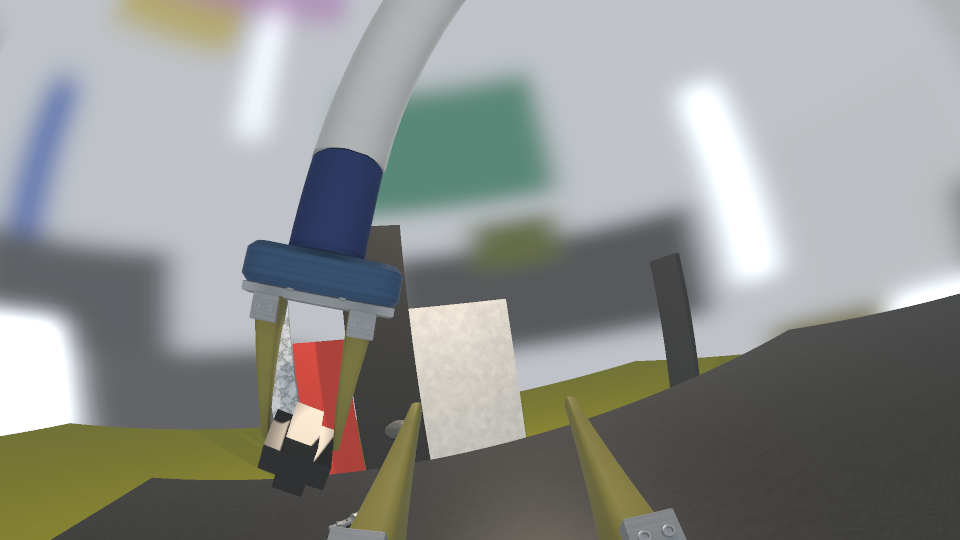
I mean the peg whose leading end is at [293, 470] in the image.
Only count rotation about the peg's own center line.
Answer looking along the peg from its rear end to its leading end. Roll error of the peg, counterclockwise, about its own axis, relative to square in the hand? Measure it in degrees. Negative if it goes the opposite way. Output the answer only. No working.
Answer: 13

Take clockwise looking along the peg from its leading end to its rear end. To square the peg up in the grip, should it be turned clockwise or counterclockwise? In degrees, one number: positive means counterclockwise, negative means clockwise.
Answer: 13

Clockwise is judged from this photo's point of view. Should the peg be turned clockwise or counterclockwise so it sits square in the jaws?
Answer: counterclockwise

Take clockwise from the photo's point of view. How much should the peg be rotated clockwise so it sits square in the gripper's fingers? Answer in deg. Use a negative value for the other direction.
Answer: -13
